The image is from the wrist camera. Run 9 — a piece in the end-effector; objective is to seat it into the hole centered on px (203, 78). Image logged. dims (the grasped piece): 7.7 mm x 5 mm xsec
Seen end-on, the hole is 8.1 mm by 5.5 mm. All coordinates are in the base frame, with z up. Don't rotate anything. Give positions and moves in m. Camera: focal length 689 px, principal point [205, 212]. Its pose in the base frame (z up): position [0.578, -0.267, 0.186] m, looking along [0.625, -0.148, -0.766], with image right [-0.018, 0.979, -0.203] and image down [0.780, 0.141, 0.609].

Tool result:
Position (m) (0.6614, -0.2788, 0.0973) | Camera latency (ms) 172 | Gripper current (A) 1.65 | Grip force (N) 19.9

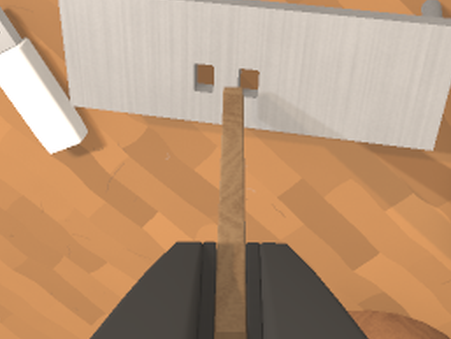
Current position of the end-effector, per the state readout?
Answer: (0.6614, -0.2788, 0.0973)
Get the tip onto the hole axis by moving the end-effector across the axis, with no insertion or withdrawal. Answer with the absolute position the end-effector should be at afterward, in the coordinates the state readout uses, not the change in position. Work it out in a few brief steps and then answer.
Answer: Now at (0.6614, -0.2788, 0.0973)
Move by (-0.0008, -0.0094, 0.0000)
x: 0.6614 - 0.0008 = 0.6606
y: -0.2788 - 0.0094 = -0.2882
z: 0.0973 + 0.0000 = 0.0973
So: (0.6606, -0.2882, 0.0973)
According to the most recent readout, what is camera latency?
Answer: 172 ms
